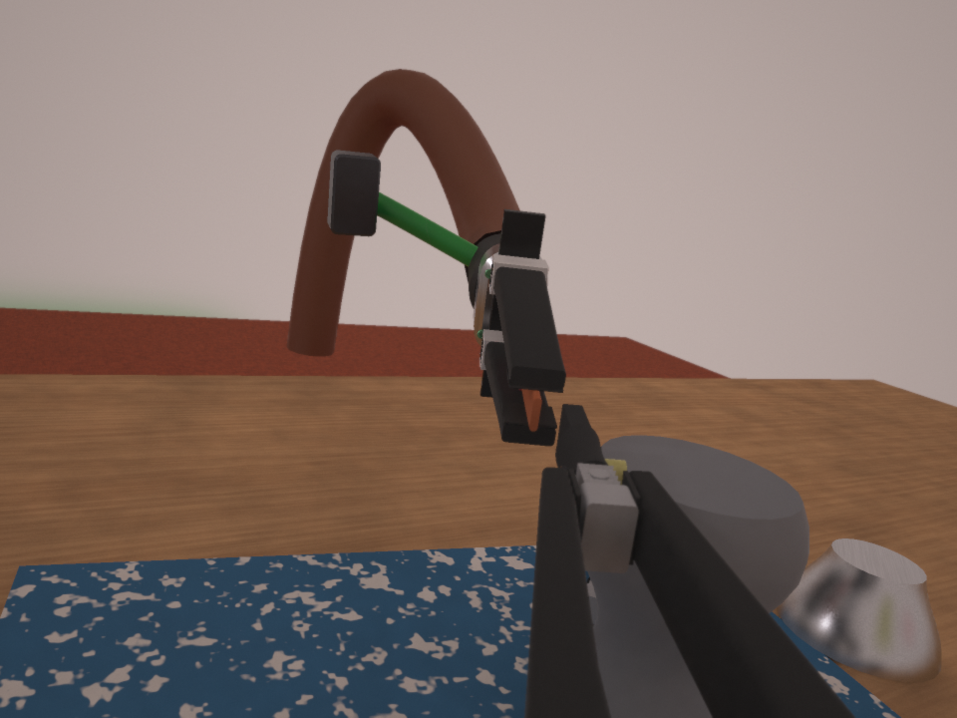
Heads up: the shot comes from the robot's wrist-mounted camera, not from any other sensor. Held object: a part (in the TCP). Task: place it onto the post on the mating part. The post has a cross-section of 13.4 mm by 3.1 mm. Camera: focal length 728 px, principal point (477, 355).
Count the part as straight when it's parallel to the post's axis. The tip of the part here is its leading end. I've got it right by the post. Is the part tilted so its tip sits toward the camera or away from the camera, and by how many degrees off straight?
Tip away from the camera, 3°
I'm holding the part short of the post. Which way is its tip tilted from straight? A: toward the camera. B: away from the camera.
B
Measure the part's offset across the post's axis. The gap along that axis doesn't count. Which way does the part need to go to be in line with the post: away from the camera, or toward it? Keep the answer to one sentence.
It needs to go toward the camera.
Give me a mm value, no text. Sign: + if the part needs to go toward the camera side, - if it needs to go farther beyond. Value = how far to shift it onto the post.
6.3
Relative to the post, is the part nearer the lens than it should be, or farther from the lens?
Farther
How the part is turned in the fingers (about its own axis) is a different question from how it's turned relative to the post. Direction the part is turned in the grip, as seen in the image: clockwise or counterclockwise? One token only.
clockwise
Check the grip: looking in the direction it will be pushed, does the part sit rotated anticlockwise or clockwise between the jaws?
It sits rotated clockwise between the jaws.
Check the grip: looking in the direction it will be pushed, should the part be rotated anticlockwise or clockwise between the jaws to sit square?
It should be rotated anticlockwise between the jaws.
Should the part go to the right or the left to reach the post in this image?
The left
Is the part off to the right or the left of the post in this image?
The right
